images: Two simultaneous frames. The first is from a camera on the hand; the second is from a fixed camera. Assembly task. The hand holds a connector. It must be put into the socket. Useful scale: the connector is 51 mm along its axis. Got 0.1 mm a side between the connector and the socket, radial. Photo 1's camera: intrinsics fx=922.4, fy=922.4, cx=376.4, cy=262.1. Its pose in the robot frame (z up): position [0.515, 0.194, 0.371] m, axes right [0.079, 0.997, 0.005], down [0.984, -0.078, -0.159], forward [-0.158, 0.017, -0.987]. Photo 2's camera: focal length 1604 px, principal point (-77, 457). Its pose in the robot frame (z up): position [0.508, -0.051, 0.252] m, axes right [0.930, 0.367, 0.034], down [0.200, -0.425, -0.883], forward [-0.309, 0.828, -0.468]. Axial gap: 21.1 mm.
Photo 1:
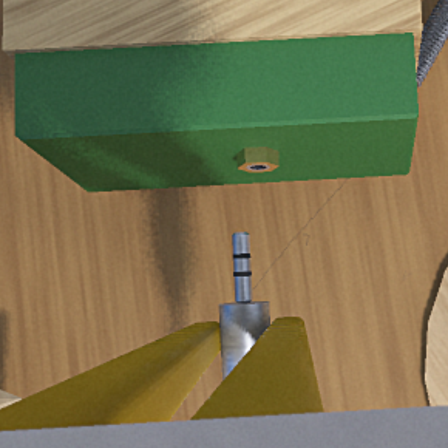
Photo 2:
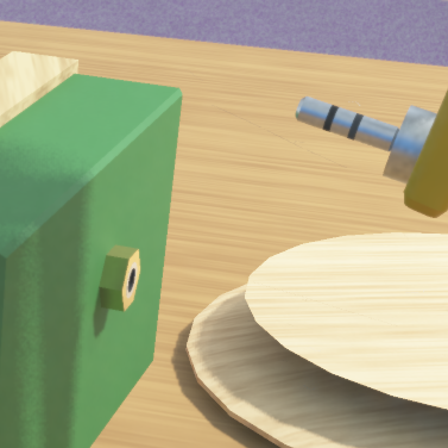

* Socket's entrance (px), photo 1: (258, 167)
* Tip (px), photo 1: (240, 232)
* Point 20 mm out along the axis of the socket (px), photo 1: (261, 251)
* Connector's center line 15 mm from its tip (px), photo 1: (244, 308)
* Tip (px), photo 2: (298, 107)
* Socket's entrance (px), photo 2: (131, 280)
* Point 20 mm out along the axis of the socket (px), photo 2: (262, 303)
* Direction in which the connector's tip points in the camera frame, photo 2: [-0.90, -0.37, 0.24]
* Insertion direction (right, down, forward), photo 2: [-0.92, -0.21, 0.33]
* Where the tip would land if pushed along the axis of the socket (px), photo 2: (149, 86)
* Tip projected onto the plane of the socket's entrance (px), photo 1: (236, 129)

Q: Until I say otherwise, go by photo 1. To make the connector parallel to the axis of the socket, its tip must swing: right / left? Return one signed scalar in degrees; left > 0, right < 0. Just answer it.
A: -1

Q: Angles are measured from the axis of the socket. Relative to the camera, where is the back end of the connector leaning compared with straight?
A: Away from the camera

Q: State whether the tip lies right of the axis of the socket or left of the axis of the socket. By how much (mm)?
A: 4.3 mm left

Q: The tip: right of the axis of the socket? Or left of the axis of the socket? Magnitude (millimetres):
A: 4.3 mm left

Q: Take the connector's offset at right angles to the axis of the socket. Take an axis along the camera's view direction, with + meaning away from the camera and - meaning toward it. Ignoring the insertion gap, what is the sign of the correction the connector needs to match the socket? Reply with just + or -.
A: +

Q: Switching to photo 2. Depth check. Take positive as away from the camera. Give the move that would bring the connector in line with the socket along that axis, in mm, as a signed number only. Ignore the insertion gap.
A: +10.0

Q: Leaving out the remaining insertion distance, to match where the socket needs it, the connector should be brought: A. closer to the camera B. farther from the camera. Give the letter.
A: B
